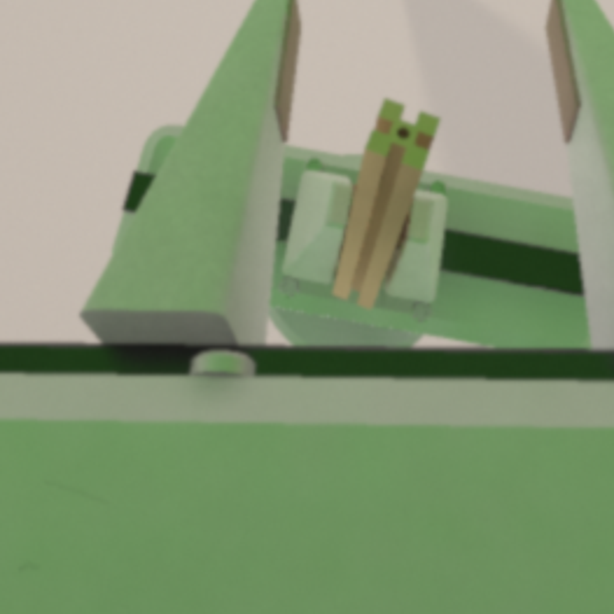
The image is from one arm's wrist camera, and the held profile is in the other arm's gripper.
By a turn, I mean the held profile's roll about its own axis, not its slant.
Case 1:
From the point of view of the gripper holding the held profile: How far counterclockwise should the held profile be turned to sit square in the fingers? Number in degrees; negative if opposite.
-11
